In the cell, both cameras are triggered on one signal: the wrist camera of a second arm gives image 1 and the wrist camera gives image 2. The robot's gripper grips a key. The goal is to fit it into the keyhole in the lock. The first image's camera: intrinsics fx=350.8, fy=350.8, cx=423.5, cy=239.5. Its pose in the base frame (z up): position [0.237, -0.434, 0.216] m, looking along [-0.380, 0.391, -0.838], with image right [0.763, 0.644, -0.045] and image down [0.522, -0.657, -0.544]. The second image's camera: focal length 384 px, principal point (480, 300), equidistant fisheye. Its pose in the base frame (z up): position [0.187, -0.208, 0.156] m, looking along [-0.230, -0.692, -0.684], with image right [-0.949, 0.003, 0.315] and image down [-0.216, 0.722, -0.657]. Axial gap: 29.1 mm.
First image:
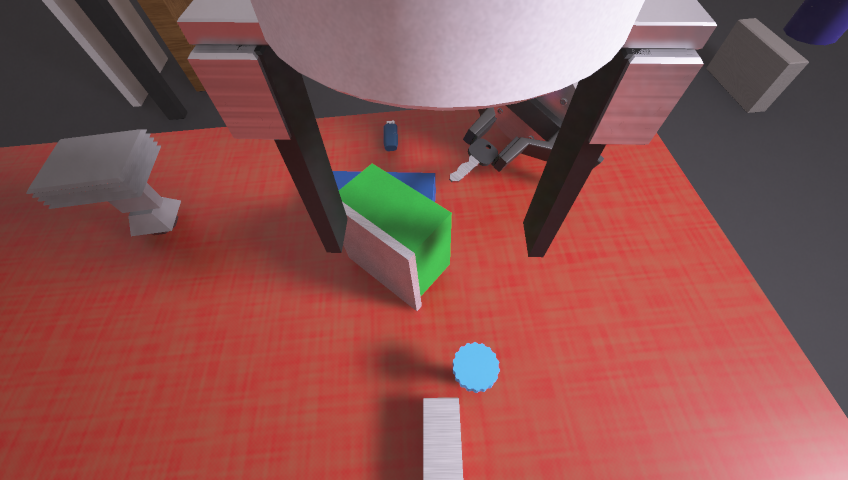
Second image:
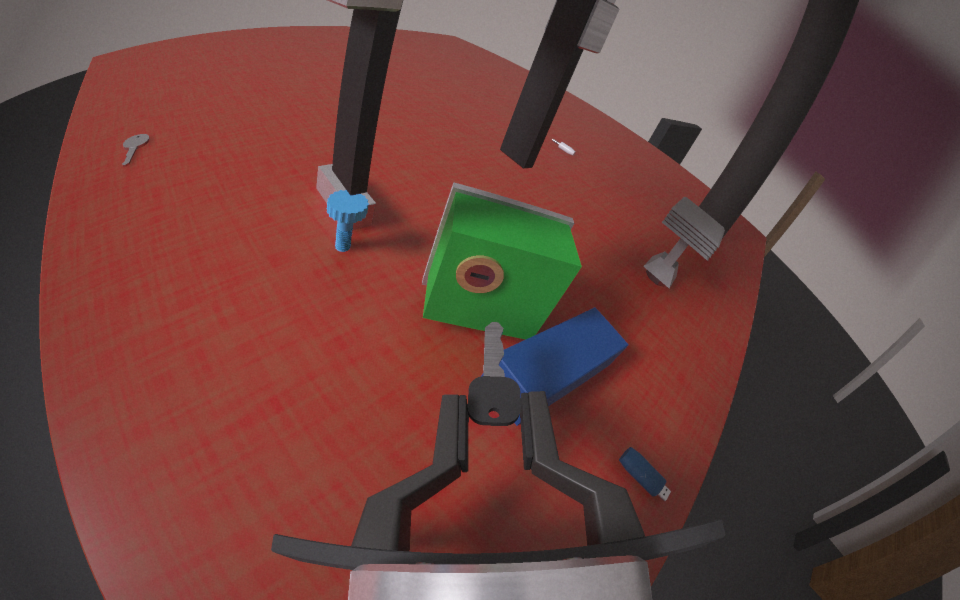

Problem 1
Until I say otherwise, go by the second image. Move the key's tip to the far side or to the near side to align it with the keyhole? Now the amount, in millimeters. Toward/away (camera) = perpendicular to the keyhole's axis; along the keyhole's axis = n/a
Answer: Far side, 0.7 mm

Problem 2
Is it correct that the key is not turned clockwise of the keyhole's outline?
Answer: Yes

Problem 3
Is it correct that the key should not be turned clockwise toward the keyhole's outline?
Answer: No

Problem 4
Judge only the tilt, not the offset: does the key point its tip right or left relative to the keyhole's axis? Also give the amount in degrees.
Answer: Right, 2°

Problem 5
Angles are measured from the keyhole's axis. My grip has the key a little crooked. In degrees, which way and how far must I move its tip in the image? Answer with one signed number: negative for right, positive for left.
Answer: 2°

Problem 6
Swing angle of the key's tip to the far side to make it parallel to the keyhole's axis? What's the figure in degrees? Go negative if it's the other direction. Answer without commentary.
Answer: 1

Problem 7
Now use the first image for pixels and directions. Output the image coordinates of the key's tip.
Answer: (450, 180)

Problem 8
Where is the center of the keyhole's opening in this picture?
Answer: (428, 215)

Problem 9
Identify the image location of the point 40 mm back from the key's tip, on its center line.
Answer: (487, 148)

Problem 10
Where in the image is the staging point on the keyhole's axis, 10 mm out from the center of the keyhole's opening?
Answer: (439, 205)

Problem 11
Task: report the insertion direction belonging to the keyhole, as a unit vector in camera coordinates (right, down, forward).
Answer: [-0.64, 0.66, -0.39]

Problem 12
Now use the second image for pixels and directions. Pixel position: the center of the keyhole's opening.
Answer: (479, 276)

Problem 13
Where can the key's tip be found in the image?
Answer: (494, 323)

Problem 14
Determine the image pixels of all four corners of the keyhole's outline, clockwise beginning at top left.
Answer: (471, 272), (489, 276), (487, 280), (469, 276)

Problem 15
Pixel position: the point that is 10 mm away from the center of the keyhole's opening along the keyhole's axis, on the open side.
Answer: (479, 291)

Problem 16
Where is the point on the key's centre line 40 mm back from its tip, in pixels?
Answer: (494, 413)

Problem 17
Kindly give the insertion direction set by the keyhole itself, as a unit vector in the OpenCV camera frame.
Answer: [0.00, -0.72, 0.69]

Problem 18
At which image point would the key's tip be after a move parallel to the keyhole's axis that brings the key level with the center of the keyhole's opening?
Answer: (493, 274)

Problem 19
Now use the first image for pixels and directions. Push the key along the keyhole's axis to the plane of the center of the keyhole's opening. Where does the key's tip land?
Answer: (421, 208)
